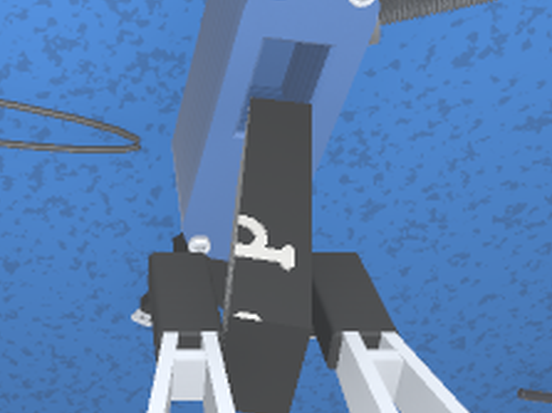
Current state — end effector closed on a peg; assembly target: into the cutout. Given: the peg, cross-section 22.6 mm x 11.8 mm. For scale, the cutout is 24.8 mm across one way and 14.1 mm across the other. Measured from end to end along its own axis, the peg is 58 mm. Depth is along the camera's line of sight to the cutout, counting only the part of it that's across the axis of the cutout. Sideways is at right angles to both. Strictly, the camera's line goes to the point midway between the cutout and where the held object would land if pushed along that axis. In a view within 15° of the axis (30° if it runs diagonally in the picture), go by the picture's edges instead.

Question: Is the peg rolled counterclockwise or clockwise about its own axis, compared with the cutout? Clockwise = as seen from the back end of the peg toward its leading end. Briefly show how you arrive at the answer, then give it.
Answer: Across its leading end, its midline runs from [243, 141] to [301, 149]
Matched to the cutout, that would run from [244, 138] to [300, 151]
So it's rolled about 7° counterclockwise
So: Counterclockwise
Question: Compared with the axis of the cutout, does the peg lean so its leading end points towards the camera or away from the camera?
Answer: Away
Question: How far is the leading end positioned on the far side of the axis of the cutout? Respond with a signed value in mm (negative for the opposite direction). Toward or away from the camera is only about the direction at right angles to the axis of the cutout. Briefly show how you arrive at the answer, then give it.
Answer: Leading end at [272, 145], cutout at [282, 93]
Gap along the axis ≈ 13.0 mm
Pushed straight in, it lands at [262, 107]
Its miss has a component of 8.3 px away from the camera
Scale that way ≈ 3.6 px/mm
Offset = 8.3 / 3.6 = 2.3 mm
So: 2.3
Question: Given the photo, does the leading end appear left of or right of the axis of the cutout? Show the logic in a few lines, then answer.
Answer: Leading end at [272, 145], cutout at [282, 93]
Gap along the axis ≈ 13.0 mm
Pushed straight in, it lands at [262, 107]
Its miss has a component of 23.9 px left
Scale that way ≈ 4.71 px/mm
Offset = 23.9 / 4.71 = 5.1 mm
So: Left
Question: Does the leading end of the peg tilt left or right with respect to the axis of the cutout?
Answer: Right
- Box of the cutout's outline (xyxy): [236, 41, 332, 140]
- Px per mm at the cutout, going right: 4.8
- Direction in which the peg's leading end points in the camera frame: [0.21, -0.61, 0.77]
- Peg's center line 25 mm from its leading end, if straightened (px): [296, 231]
